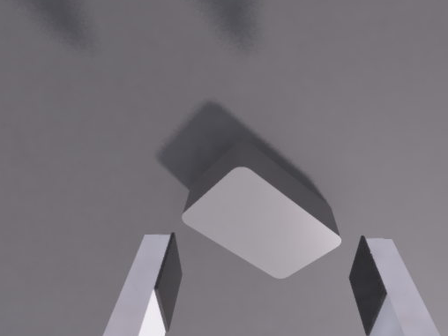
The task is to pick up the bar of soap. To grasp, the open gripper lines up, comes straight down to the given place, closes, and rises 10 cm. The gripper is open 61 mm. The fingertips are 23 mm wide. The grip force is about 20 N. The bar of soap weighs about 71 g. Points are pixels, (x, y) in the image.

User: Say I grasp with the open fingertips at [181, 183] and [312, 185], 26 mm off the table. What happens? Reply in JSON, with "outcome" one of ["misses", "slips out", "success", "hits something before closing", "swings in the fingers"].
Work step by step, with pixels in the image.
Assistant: Way in: clear.
Between the pads: nothing. They close 3 mm short of it.
Answer: {"outcome": "misses"}
